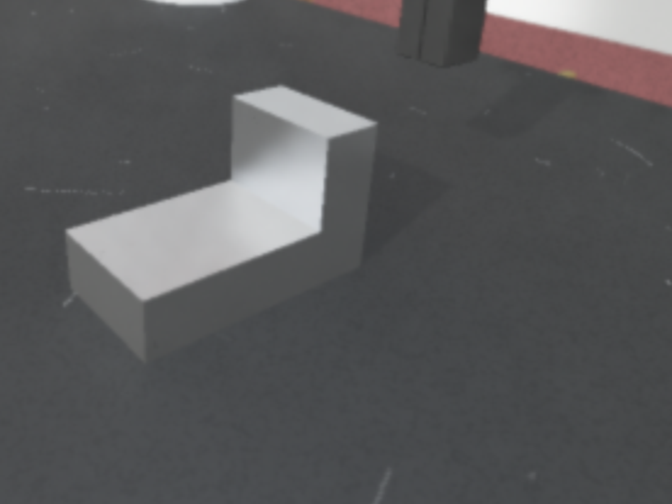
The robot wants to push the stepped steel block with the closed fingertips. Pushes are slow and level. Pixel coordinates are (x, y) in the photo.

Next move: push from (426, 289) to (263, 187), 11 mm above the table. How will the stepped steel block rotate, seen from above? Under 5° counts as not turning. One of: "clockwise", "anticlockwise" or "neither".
anticlockwise
